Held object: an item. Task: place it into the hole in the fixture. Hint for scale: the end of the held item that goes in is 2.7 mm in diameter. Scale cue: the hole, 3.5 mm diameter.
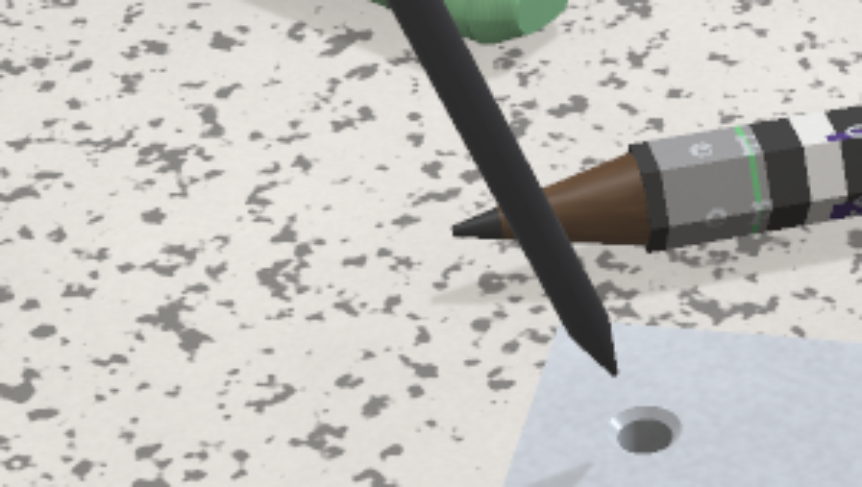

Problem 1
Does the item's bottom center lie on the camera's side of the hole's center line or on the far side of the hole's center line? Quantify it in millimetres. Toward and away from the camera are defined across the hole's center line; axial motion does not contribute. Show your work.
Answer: Bottom at (615, 374), hole at (644, 429)
Gap along the axis ≈ 4.4 mm
Pushed straight in, it lands at (619, 428)
Its miss has a component of 2.2 px away from the camera
Scale that way ≈ 10.11 px/mm
Offset = 2.2 / 10.11 = 0.2 mm
Final answer: Far side, 0.2 mm
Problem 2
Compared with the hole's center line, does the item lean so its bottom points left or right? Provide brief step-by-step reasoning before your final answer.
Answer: Bottom at (615, 374)
20 mm back along its center line: (477, 116)
If it were straight, that would be at (593, 95)
The difference has a component of 118.3 px left
At about 17.82 px/mm, that's 118.3 / 17.82 = 6.6 mm
Its rear end leans asin(6.6 / 20) = 19° that way, so its bottom points right
Final answer: Right
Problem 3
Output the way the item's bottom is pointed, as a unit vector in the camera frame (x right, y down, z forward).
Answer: [0.34, 0.67, 0.67]
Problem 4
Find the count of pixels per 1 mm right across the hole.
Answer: 15.8
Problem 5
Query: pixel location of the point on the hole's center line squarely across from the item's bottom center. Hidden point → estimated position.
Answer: (640, 375)
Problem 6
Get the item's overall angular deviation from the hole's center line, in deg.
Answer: 19°
